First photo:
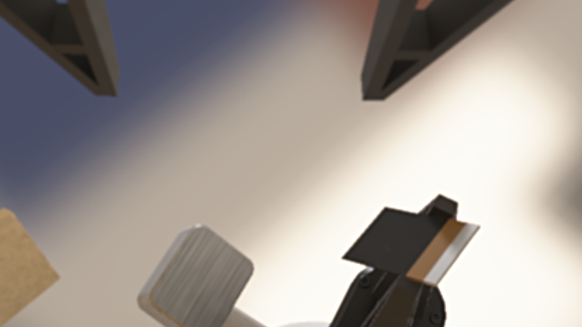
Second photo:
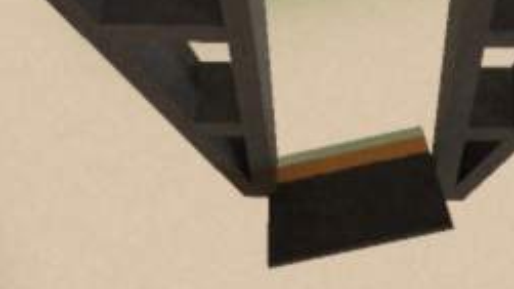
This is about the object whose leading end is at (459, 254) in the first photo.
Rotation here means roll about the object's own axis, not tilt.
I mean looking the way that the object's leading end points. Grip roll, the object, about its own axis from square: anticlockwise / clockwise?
anticlockwise
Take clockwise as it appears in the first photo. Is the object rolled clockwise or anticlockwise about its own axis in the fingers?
clockwise
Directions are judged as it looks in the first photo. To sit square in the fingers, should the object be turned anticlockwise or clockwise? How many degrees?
anticlockwise, 13°
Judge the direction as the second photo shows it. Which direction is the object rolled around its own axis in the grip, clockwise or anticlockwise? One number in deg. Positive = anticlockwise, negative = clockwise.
+13
